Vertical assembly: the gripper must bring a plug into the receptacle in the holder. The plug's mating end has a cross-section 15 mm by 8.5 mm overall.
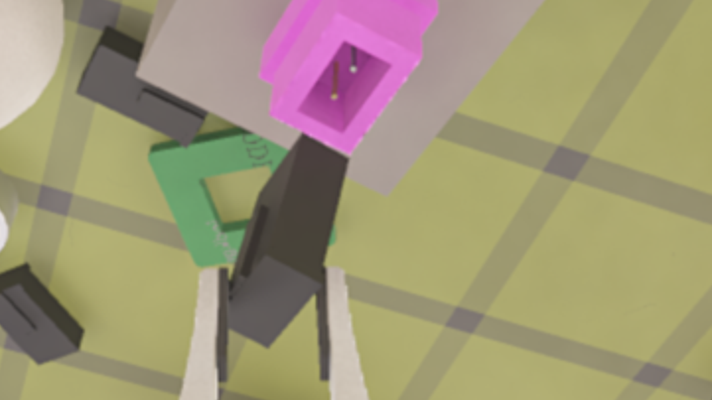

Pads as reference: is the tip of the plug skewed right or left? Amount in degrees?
12° right
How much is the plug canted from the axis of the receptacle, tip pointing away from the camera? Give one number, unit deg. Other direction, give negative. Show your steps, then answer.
If it were straight, the plug would be seen about 38° from end-on
It's seen about 40° from end-on
Its back end leans 40 - 38 = 2° farther from the camera, so its tip points closer to the camera
Final answer: -2
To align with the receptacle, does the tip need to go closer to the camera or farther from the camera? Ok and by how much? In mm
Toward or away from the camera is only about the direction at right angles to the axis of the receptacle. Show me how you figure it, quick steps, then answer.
Tip at (303, 174), receptacle at (343, 88)
Gap along the axis ≈ 11.7 mm
Pushed straight in, it lands at (307, 131)
Its miss has a component of 45.2 px farther from the camera
Scale that way ≈ 5.14 px/mm
Offset = 45.2 / 5.14 = 8.8 mm
Final answer: 8.8 mm closer
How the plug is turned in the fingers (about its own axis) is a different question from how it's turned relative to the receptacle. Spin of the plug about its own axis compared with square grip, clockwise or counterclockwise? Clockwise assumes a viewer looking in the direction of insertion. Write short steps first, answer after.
Across its tip, its midline runs from (280, 162) to (326, 187)
Square in the fingers, that would run from (277, 171) to (330, 177)
So it's rolled about 28° clockwise
Final answer: Clockwise
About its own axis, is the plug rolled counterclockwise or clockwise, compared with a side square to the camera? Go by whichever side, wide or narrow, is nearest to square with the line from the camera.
Clockwise
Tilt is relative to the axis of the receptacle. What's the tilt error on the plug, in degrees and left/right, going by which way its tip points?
7° right
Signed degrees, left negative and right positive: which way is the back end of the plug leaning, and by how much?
-7°
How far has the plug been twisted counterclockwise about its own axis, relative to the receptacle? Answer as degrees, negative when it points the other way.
0
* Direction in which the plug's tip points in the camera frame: [0.20, -0.70, 0.68]
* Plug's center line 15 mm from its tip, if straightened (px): (297, 236)
